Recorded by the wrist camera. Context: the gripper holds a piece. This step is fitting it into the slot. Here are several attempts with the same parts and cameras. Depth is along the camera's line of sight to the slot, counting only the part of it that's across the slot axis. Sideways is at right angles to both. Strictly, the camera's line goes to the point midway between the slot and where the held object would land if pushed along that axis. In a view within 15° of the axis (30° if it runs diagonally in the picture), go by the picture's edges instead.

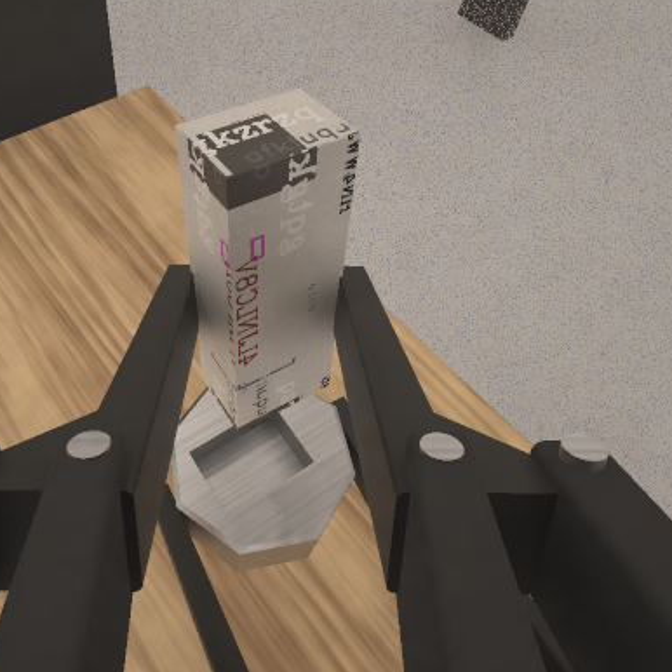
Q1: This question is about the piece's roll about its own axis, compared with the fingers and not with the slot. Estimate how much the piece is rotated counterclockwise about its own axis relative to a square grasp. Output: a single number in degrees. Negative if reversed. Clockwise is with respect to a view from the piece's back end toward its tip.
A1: 32
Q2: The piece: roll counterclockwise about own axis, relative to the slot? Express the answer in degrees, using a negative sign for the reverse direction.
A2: -3
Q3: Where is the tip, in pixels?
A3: (265, 382)
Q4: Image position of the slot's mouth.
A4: (251, 457)
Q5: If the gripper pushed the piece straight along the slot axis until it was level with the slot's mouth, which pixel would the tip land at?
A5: (256, 448)
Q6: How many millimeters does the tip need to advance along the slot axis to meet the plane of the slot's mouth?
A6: 39.3 mm

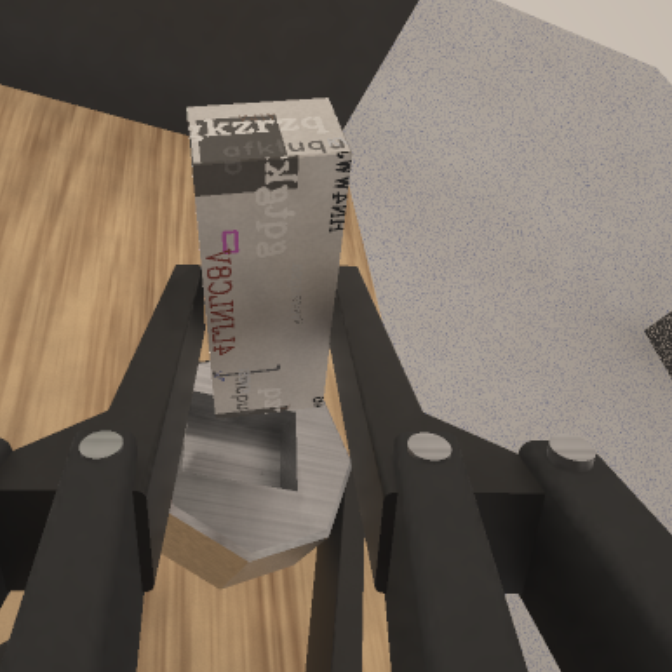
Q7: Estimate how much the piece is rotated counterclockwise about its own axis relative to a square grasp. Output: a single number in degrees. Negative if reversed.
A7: 8
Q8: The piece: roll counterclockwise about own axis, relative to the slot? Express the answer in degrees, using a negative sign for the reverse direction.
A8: 8
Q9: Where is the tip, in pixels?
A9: (264, 382)
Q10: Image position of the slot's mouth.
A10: (242, 439)
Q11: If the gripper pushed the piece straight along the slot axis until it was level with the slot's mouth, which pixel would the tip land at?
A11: (241, 415)
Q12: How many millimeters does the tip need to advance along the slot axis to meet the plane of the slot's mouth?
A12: 15.7 mm

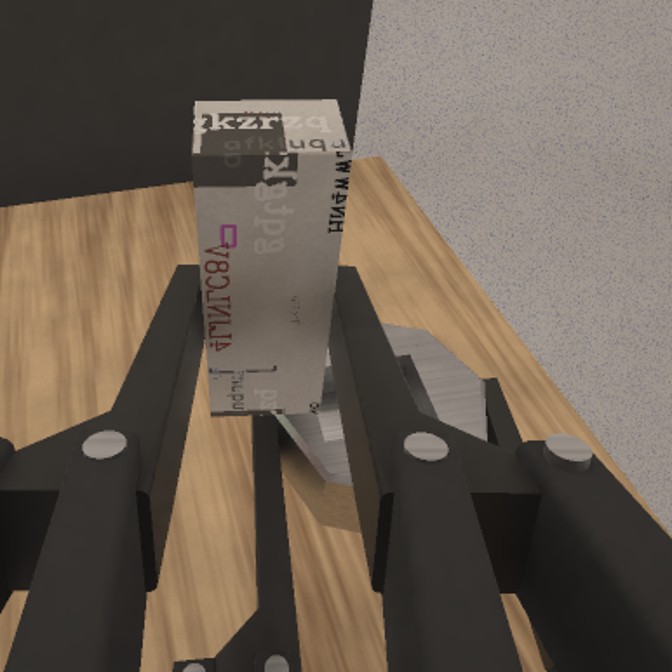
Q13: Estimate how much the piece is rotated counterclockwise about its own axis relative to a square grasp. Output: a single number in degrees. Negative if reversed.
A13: 3
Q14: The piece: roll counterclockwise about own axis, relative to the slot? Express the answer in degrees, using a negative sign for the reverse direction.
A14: -7
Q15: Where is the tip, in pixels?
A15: (263, 384)
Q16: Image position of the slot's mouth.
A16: (369, 395)
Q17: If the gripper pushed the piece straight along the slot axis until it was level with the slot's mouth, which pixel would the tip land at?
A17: (263, 409)
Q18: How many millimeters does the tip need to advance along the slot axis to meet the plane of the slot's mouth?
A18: 9.4 mm

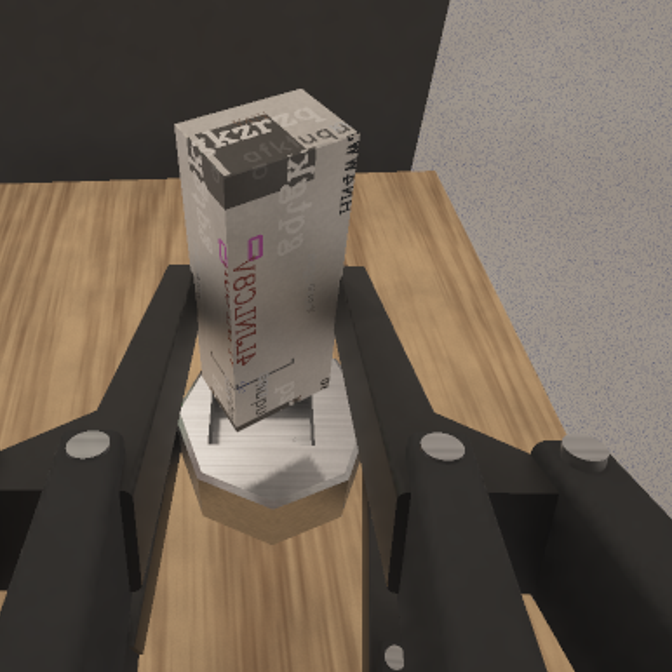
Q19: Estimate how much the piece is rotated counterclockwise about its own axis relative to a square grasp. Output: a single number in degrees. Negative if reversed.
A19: 30
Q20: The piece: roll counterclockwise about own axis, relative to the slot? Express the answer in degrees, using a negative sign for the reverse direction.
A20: 30
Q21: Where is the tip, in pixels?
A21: (265, 382)
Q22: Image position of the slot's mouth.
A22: (261, 410)
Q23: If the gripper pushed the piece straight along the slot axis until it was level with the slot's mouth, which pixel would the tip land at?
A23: (264, 446)
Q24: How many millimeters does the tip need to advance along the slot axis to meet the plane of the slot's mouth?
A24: 27.2 mm

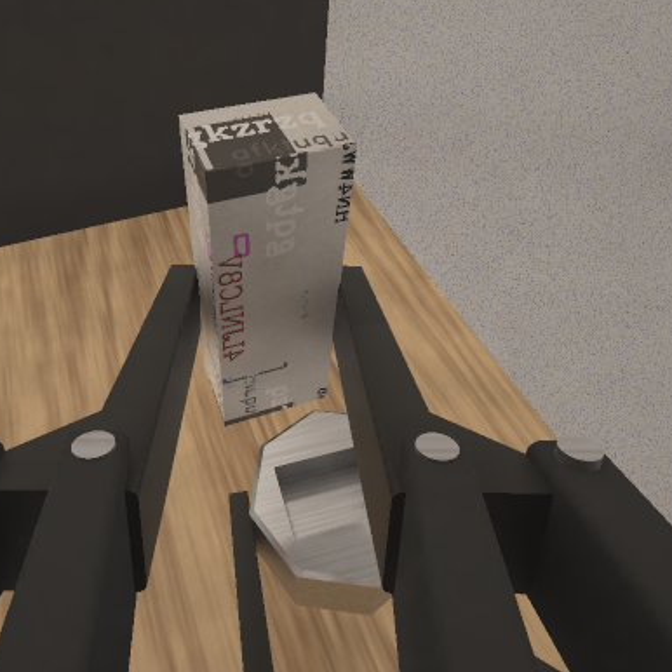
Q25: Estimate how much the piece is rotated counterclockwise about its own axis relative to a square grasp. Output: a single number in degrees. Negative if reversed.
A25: 19
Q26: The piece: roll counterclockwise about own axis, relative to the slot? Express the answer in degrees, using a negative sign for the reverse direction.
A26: 5
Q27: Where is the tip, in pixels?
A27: (264, 382)
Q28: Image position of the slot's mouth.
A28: (332, 488)
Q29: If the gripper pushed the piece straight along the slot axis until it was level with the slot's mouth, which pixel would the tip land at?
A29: (269, 480)
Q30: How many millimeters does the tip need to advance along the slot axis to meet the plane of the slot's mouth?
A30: 45.7 mm

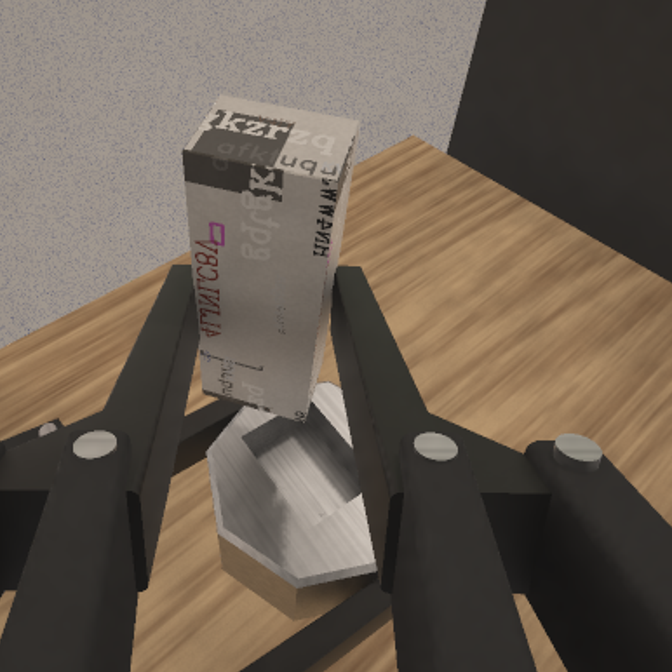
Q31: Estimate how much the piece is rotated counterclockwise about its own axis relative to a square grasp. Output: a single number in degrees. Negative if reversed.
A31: -17
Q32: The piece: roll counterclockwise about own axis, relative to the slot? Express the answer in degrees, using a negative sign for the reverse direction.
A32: 39
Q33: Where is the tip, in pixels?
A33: (263, 378)
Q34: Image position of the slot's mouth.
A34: (308, 458)
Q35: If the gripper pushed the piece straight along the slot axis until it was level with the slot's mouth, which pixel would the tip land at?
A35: (264, 424)
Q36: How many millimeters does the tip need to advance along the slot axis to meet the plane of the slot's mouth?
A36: 18.9 mm

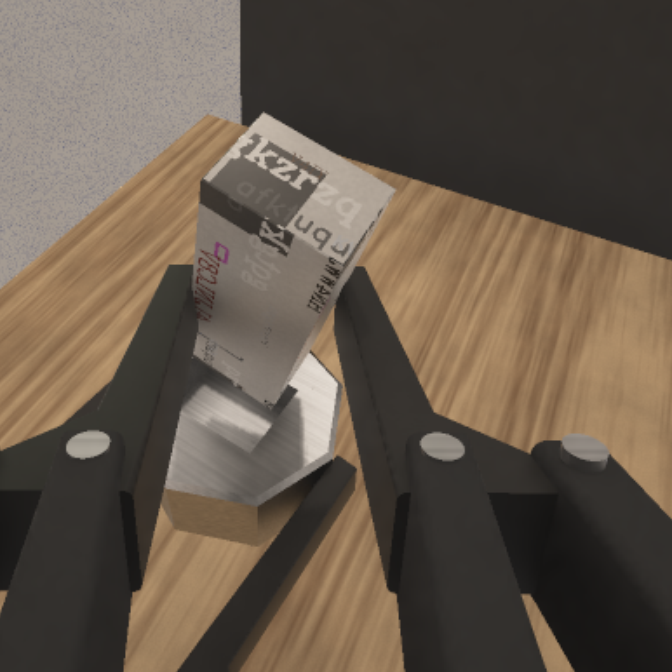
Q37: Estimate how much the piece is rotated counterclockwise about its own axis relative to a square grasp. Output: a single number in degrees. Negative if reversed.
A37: -32
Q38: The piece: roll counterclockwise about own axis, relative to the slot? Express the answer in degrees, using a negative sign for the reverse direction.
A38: 3
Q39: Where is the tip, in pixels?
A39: (247, 353)
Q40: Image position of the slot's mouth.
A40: (227, 392)
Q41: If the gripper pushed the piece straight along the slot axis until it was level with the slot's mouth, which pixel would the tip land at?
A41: (248, 383)
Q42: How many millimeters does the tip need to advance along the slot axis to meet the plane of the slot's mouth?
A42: 11.6 mm

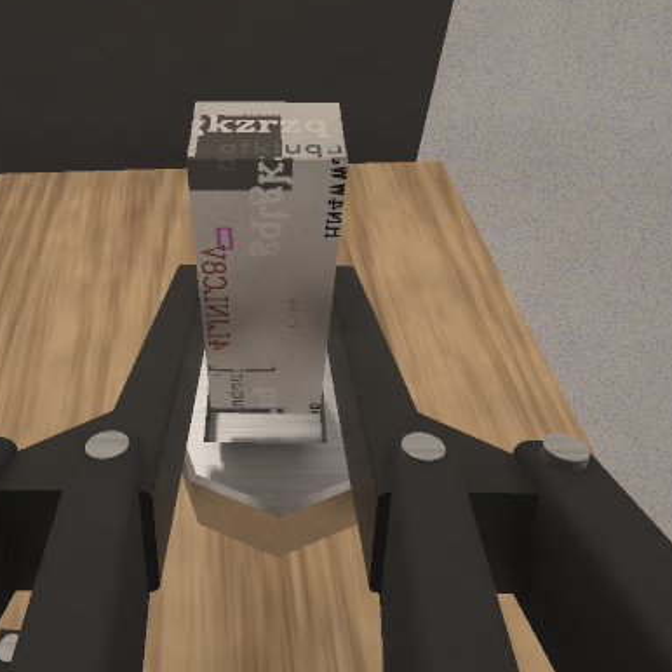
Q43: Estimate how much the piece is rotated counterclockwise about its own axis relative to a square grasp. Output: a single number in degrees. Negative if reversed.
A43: 0
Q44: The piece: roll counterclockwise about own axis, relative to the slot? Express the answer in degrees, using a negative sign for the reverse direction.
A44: 0
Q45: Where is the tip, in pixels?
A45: (265, 382)
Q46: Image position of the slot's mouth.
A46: (265, 403)
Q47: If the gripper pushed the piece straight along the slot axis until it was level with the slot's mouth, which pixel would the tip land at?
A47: (265, 403)
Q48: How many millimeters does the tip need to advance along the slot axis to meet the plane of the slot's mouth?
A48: 8.2 mm
